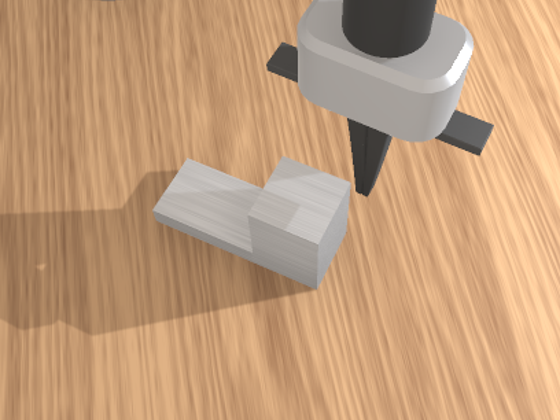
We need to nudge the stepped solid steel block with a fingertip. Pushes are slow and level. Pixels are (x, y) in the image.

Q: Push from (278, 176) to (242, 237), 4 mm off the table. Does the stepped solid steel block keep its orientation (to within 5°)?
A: No

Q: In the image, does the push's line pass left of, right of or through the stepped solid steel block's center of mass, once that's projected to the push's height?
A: Left of it

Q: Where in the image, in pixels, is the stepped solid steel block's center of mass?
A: (277, 220)

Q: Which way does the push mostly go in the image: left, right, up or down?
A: down
